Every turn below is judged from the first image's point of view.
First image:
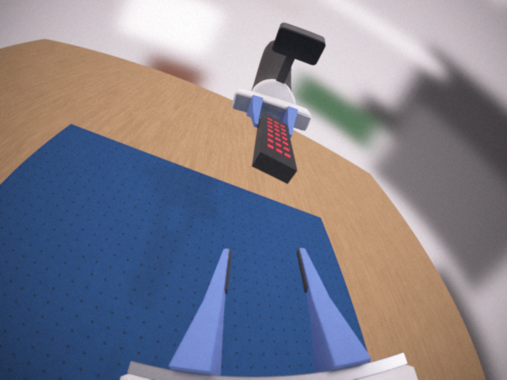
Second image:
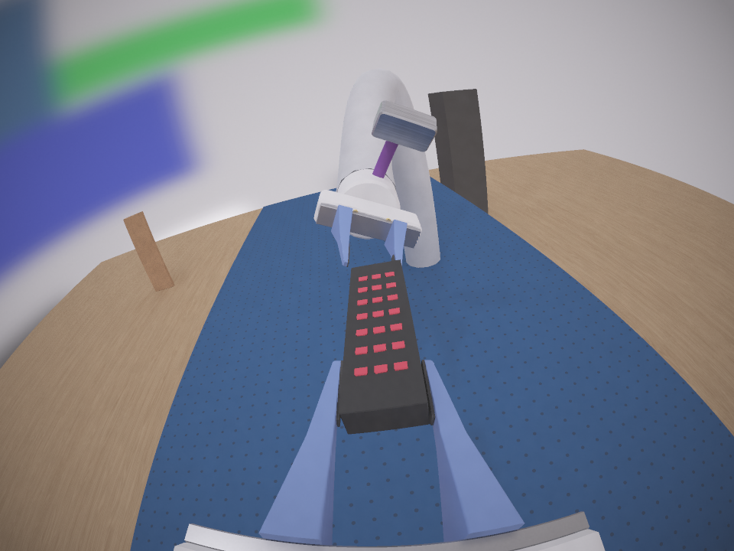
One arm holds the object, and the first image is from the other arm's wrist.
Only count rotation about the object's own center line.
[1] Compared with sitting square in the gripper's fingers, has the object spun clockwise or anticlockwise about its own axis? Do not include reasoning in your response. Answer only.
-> Clockwise
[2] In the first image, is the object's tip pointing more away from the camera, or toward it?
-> Toward
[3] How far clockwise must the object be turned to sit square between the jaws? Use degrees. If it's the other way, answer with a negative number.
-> -11
